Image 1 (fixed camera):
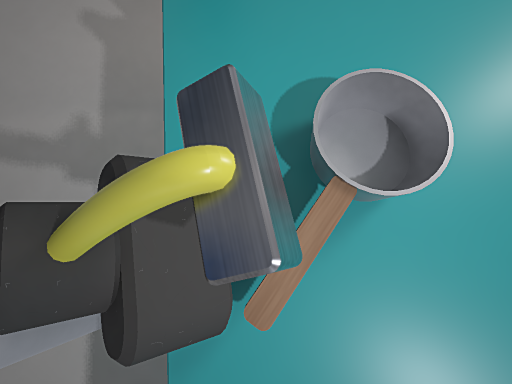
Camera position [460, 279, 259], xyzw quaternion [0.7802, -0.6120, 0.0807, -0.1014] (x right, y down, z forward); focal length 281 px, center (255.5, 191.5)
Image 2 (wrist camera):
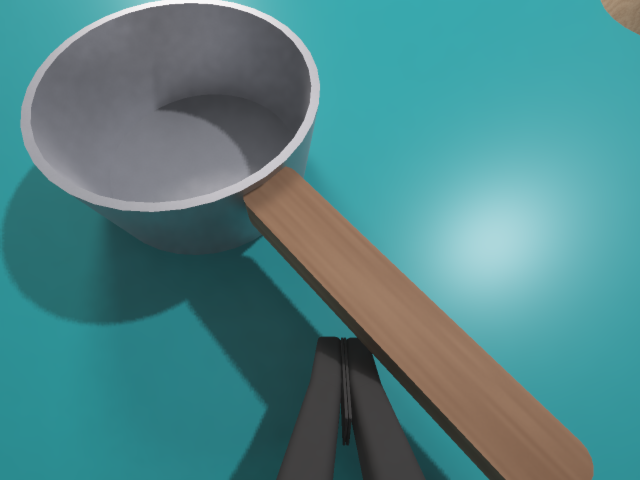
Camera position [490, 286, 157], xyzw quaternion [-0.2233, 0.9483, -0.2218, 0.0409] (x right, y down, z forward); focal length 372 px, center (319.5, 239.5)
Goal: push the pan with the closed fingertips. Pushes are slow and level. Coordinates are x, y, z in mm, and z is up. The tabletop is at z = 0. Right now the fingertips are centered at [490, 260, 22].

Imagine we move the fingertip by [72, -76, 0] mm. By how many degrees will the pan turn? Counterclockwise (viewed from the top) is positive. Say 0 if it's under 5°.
45
